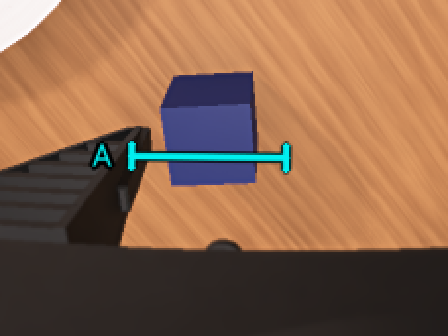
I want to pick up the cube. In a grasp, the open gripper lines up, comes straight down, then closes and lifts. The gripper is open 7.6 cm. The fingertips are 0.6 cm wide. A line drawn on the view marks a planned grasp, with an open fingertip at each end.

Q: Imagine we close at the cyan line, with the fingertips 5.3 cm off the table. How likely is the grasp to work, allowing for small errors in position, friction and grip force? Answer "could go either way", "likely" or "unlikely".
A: unlikely
